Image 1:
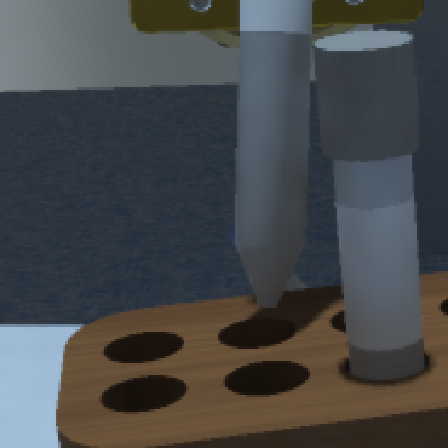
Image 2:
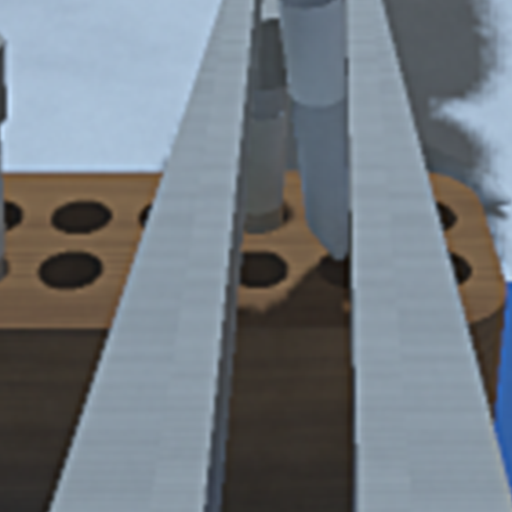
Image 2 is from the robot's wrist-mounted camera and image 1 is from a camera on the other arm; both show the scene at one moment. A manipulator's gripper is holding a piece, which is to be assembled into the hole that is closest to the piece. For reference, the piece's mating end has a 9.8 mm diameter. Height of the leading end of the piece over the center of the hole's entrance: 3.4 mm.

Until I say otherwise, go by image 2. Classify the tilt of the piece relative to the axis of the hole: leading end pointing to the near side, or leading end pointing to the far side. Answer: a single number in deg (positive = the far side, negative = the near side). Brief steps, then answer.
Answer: If it were straight, the piece would be seen about 55° from end-on
It's seen about 42° from end-on
Its tail end leans 55 - 42 = 13° to the near side, so its leading end points to the far side
Final answer: 13
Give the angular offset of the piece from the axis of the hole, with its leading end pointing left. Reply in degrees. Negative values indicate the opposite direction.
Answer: -7
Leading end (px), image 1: (268, 306)
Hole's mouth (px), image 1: (257, 332)
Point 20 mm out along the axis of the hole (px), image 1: (243, 195)
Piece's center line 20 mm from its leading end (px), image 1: (272, 162)
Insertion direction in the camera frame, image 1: [0.07, 0.94, 0.32]
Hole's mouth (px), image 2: (348, 268)
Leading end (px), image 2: (339, 254)
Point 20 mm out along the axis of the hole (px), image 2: (354, 166)
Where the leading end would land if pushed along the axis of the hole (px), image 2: (338, 271)
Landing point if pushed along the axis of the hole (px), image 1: (270, 329)
